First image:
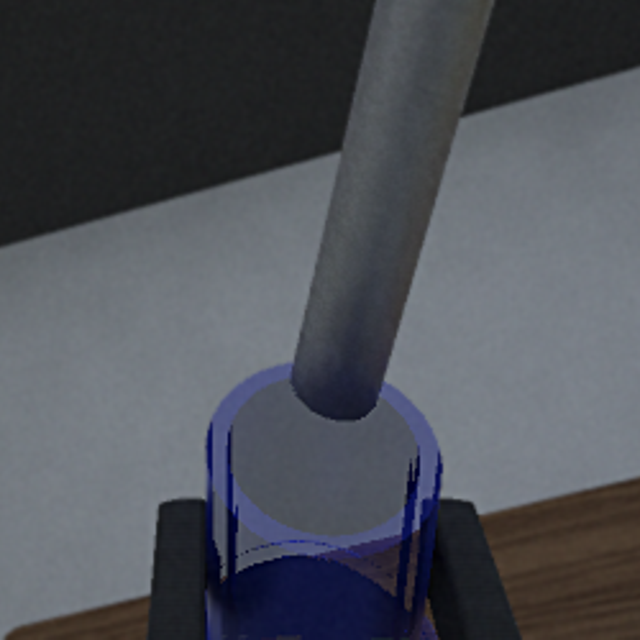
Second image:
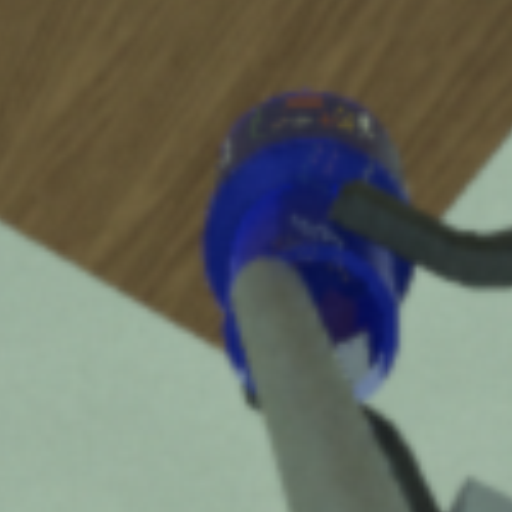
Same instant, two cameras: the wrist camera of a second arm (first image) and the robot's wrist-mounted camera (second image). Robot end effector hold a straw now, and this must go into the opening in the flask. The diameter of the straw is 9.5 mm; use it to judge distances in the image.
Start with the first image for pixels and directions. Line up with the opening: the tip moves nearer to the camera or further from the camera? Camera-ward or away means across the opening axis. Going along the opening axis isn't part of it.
Nearer
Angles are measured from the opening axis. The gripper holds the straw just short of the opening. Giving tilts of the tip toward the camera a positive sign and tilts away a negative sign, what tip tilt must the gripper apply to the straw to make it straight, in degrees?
+2°
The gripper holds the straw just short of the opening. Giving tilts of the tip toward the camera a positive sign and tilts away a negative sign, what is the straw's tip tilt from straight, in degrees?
-2°
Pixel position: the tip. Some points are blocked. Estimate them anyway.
x=334, y=383
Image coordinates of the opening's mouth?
x=322, y=447
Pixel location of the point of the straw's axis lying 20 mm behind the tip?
x=373, y=234
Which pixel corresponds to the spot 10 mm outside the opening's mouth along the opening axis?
x=327, y=368
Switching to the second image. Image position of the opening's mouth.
x=311, y=330
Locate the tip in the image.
x=267, y=294
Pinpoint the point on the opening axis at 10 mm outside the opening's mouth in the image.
x=312, y=359
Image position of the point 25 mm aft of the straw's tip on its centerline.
x=286, y=344
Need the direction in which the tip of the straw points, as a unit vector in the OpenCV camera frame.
[-0.10, 0.04, 0.99]
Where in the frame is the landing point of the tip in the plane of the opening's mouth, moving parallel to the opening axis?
x=267, y=292
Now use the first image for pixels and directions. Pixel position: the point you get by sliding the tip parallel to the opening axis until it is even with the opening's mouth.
x=334, y=389
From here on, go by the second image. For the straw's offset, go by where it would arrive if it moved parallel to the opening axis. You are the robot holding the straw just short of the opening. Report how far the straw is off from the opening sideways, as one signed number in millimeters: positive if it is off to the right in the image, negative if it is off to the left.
-6 mm
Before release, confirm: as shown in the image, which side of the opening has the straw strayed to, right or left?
Left
